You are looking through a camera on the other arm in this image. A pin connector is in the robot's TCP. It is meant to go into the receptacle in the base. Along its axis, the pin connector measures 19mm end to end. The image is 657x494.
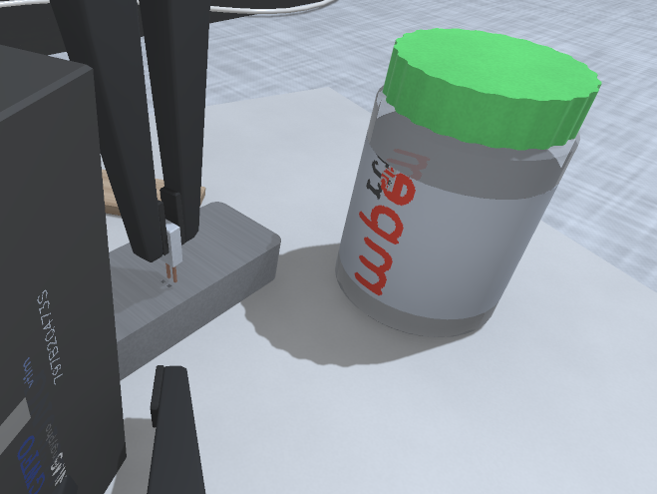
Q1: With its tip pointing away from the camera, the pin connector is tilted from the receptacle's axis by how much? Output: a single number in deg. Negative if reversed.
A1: +3

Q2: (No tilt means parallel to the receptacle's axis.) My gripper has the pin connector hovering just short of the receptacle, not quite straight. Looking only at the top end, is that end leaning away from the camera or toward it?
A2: Toward the camera.

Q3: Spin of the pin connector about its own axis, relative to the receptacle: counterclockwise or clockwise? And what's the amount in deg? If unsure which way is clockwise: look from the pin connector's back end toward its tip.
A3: Hard to tell from this view: probably between 10° clockwise and 21° counterclockwise. A closer look or another angle would help.

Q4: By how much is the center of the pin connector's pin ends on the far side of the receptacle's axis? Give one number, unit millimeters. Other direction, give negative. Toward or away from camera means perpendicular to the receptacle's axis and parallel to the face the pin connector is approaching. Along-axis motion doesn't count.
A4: -1.0

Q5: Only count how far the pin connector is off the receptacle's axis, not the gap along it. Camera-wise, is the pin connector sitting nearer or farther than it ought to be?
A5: nearer
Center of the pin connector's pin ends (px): (172, 279)
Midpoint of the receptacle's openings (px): (166, 283)
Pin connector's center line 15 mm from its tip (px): (167, 238)
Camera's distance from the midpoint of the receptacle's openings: 16.3 cm
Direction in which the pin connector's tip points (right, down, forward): [0.00, 0.72, 0.69]
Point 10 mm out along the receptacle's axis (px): (166, 255)
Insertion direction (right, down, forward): [-0.08, 0.76, 0.65]
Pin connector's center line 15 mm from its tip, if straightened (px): (172, 236)
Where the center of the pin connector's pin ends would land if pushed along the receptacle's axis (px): (172, 285)
